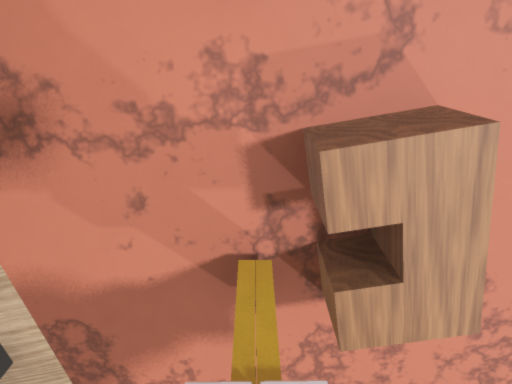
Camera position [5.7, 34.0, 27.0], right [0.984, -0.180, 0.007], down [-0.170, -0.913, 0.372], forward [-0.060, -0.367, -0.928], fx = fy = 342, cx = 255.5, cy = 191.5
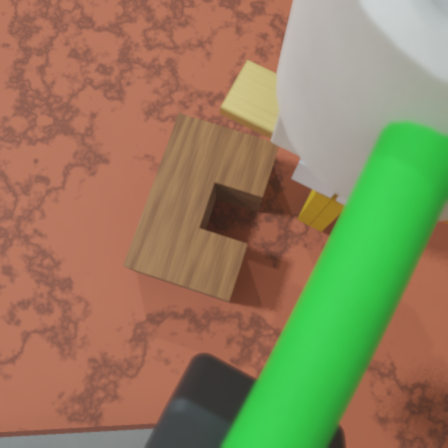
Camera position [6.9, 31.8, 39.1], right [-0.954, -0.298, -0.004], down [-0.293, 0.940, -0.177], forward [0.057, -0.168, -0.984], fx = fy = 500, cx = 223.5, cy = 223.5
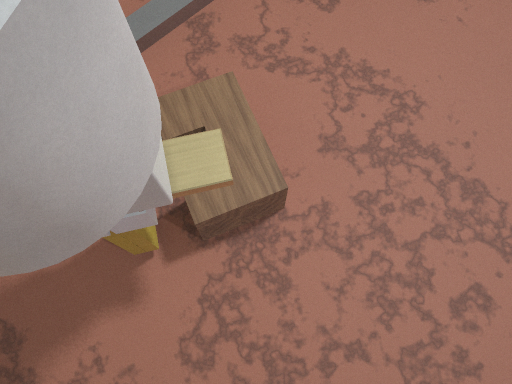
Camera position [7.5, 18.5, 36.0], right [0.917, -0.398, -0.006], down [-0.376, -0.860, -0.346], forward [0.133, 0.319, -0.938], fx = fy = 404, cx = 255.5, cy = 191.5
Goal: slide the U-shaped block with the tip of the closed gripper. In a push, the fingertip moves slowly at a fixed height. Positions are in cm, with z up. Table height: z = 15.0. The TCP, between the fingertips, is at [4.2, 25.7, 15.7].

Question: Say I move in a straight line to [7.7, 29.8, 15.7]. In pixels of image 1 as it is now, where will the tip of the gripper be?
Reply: [331, 170]

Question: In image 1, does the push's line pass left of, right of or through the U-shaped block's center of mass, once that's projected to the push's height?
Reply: Left of it

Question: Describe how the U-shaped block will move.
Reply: It slides, and turns clockwise by about 20° (seen from above).

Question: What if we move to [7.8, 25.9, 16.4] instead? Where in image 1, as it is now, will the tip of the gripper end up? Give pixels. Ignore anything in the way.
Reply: [349, 274]
